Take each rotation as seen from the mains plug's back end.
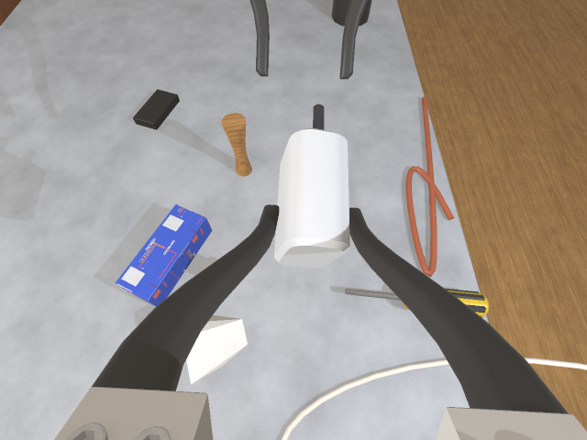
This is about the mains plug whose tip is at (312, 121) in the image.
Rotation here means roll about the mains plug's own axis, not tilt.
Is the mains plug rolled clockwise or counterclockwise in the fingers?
clockwise
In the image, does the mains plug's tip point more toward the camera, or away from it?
away
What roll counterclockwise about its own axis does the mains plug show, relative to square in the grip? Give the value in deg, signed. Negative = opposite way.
-13
